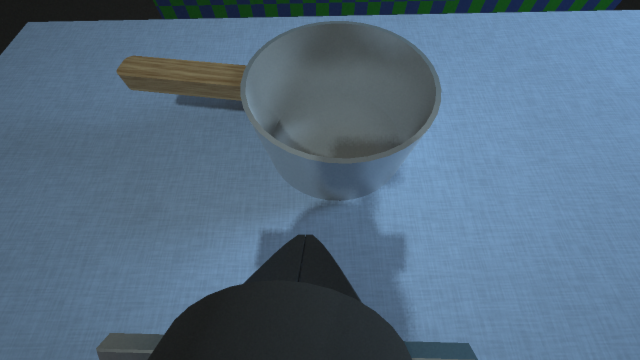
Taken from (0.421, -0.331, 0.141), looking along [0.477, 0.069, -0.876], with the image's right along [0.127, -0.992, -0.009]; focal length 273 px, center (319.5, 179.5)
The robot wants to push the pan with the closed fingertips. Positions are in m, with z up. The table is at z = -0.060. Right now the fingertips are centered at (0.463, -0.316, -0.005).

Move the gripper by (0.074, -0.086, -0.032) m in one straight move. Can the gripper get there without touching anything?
Yes.

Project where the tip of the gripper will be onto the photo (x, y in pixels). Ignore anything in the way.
(435, 170)

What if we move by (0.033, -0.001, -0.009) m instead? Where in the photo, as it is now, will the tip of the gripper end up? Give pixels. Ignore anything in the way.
(316, 194)

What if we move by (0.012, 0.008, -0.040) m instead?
(300, 237)
